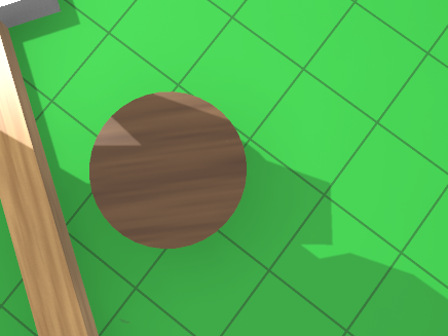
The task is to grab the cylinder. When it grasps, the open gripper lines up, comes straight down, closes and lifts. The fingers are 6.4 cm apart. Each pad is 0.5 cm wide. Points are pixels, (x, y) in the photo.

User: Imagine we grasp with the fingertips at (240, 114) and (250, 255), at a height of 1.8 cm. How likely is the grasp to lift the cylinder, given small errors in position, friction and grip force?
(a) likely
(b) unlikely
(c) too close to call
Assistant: b
